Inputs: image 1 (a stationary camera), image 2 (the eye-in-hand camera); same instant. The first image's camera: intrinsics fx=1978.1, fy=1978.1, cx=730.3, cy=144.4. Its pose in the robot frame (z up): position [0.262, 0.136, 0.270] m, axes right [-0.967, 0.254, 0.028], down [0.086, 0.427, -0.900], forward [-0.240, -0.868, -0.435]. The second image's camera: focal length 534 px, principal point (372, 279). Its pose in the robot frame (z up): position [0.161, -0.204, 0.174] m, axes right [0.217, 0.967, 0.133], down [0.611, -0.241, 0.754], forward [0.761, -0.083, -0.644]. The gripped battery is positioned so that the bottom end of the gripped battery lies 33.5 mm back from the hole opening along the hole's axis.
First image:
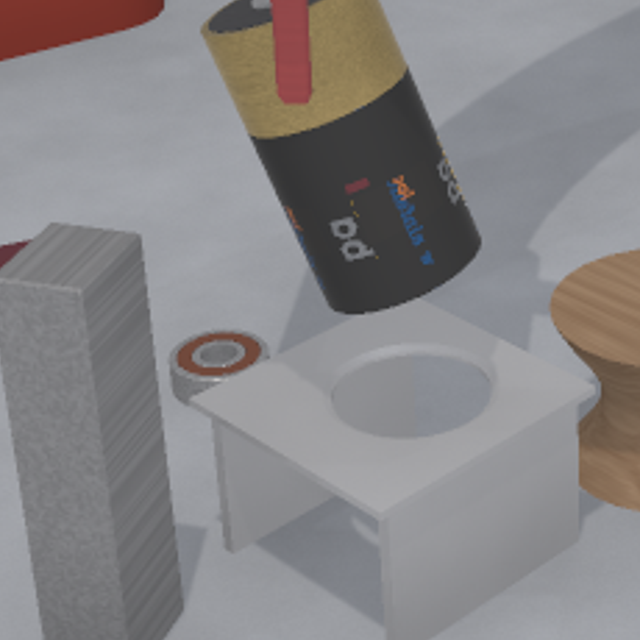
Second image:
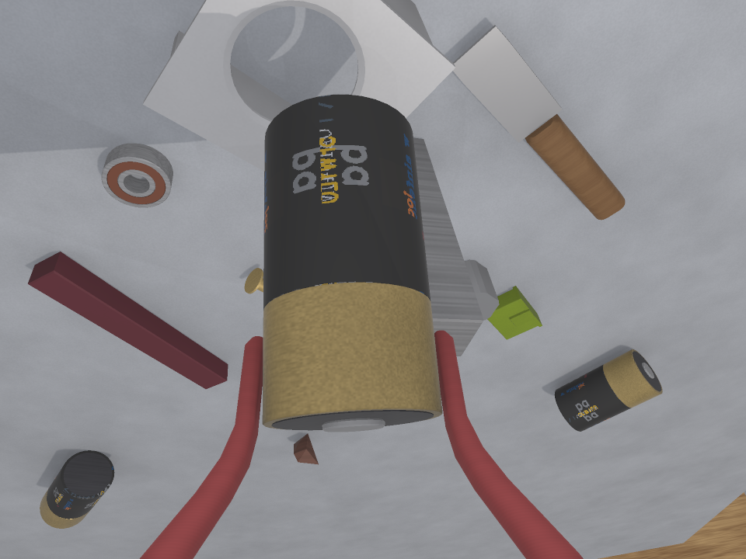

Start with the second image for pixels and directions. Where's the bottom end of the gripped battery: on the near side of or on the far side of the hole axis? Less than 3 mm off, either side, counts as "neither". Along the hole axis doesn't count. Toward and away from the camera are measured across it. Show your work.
The second image: tip at (339, 142), hole at (295, 73)
The first image: tip at (405, 270), hole at (411, 389)
Let g be the gap along the axis, d the offset away from the second image's camera, and s the offset to the right in the second image
s ≈ 8.6 mm
In the second image it looks 14.7 mm out along the axis: 0.47 g + 0.88 d - 0.05 s = 14.7
In the first image it looks 23.6 mm out along the axis: 0.84 g + 0.06 d - 0.54 s = 23.6
Solving: g = 33.7 mm, d = -0.8 mm
Final answer: neither

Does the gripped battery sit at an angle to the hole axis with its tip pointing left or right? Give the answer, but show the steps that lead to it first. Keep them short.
Tip at (339, 142)
50 mm back along its center line: (350, 362)
If it were straight, that would be at (367, 321)
The difference has a component of 19.6 px left
At about 5.62 px/mm, that's 19.6 / 5.62 = 3.5 mm
Its rear end leans asin(3.5 / 50) = 4° that way, so its tip points right
Final answer: Right

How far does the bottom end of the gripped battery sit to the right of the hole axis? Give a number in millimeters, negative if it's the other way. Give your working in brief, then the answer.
Tip at (339, 142), hole at (295, 73)
Gap along the axis ≈ 33.5 mm
Pushed straight in, it lands at (327, 68)
Its miss has a component of 32.6 px right
Scale that way ≈ 3.79 px/mm
Offset = 32.6 / 3.79 = 8.6 mm
Final answer: 8.6

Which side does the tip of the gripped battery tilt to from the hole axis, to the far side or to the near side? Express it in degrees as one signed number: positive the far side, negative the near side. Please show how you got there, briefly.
If it were straight, the gripped battery would be seen about 35° from end-on
It's seen about 55° from end-on
Its rear end leans 55 - 35 = 20° to the far side, so its tip points to the near side
Final answer: -20
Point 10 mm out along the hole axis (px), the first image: (409, 348)
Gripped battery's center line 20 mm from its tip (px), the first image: (366, 184)
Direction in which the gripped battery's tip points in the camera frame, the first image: [0.32, 0.87, 0.37]
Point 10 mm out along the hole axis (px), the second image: (297, 93)
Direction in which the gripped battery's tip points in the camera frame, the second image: [-0.06, -0.94, 0.35]
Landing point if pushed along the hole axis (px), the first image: (412, 411)

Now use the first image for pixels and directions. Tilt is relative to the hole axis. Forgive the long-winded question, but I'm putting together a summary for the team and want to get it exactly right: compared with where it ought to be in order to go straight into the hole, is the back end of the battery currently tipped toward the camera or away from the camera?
Away
